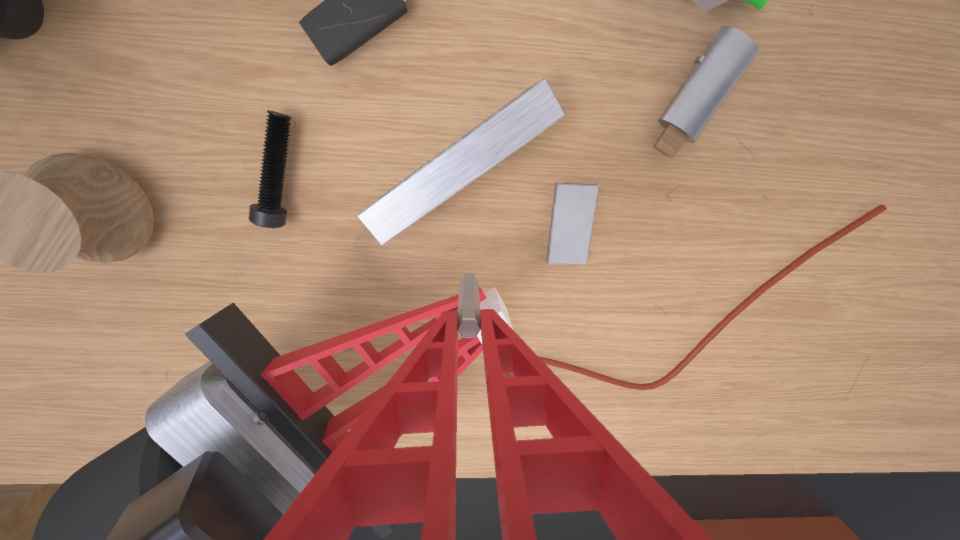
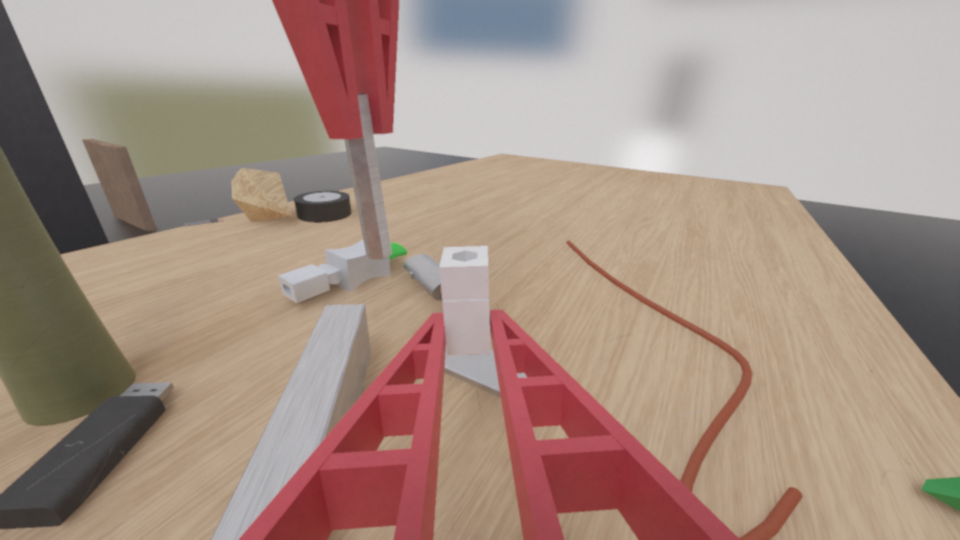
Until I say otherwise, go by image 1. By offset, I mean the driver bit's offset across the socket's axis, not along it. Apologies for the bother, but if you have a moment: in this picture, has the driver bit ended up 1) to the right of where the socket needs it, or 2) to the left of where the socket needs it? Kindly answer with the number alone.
2

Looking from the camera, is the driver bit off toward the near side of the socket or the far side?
Near side

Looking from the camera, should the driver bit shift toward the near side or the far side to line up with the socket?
Far side
